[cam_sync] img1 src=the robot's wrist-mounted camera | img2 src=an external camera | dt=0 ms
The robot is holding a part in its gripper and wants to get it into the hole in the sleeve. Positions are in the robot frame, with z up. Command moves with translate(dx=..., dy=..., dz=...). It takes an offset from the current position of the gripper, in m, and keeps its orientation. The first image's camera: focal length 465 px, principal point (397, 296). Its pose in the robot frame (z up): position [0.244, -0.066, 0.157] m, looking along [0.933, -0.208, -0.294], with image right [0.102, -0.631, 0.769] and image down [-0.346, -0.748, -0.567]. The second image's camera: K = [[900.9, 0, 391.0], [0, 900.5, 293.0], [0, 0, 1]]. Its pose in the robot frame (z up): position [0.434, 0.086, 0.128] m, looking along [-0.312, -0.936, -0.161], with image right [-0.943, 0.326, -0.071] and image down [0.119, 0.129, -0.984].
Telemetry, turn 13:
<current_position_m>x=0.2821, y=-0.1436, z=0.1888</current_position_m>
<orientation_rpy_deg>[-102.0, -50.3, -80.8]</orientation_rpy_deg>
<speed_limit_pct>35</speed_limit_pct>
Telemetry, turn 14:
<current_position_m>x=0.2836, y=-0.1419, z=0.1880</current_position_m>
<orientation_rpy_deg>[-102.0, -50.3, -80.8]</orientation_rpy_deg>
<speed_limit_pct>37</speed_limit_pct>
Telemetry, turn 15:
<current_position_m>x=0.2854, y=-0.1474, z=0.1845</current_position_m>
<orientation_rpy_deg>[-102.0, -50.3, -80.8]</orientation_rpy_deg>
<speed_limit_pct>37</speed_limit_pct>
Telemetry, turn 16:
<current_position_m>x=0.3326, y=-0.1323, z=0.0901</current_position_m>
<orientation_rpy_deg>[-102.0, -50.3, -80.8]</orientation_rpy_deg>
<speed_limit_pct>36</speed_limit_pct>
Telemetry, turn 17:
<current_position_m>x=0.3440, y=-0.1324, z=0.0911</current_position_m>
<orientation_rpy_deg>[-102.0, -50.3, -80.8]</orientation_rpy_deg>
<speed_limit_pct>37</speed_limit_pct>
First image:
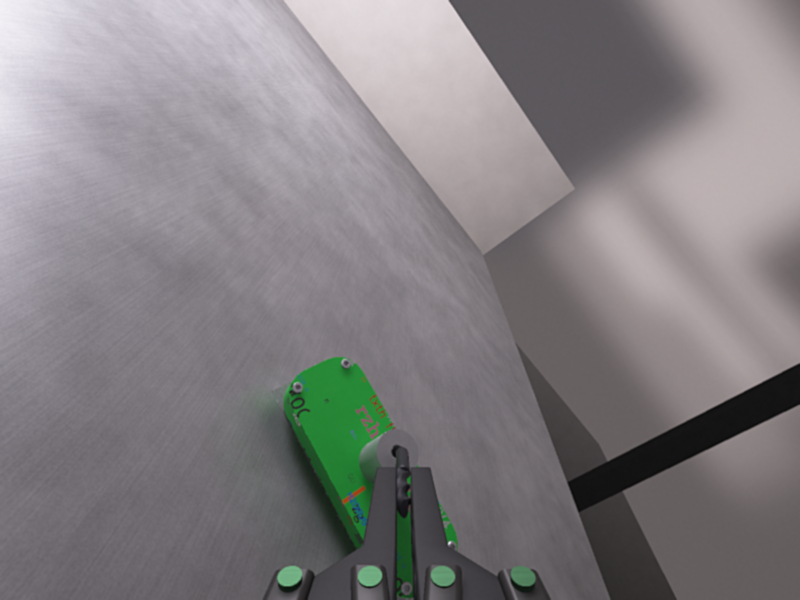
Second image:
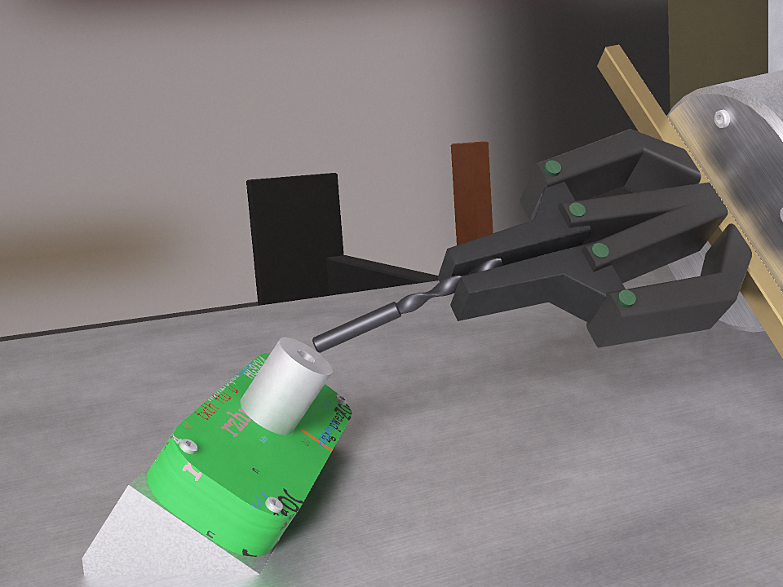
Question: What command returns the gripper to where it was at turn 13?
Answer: translate(dx=-0.0619, dy=-0.0112, dz=0.0977)
